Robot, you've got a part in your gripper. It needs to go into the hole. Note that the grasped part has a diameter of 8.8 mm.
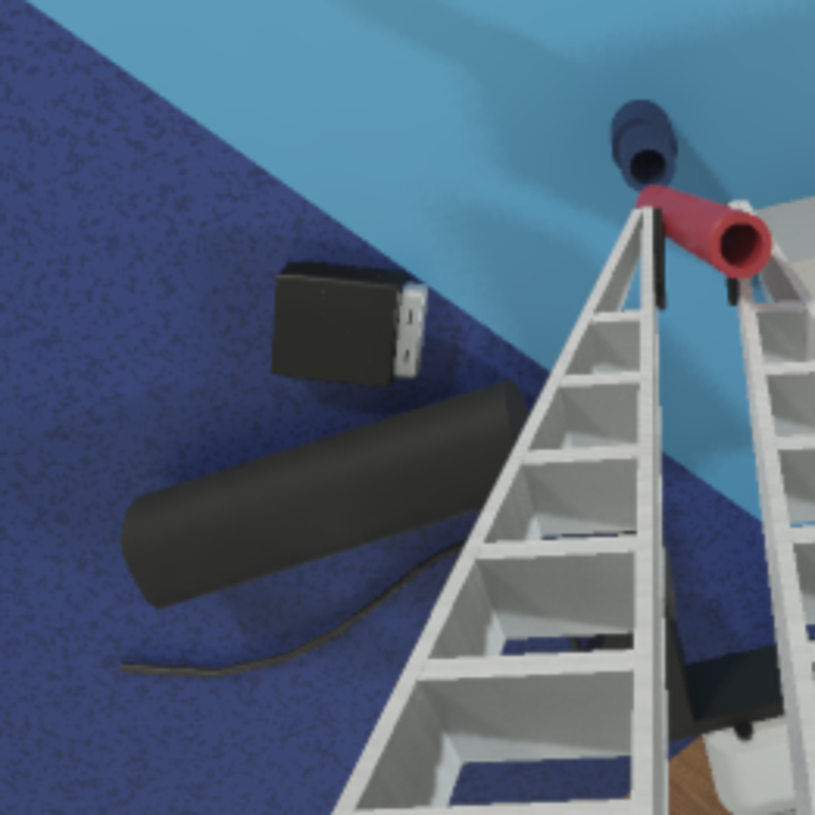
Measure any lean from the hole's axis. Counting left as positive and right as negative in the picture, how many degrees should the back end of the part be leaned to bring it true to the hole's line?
8.9°

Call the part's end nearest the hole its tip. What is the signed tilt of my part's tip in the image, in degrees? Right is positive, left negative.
-8.9°

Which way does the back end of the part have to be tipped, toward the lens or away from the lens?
Away from the lens

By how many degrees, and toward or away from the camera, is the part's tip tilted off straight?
12.9 degrees, away from the camera.
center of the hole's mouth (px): [648, 167]
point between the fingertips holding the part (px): [691, 220]
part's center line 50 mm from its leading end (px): [715, 233]
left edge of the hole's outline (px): [630, 170]
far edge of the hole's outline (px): [652, 184]
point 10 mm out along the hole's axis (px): [651, 179]

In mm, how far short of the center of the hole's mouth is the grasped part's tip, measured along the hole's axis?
Unclear at this size: about 16 to 37 mm. A closer look would settle it.
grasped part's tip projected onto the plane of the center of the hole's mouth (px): [648, 169]
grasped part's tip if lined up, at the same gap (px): [656, 203]
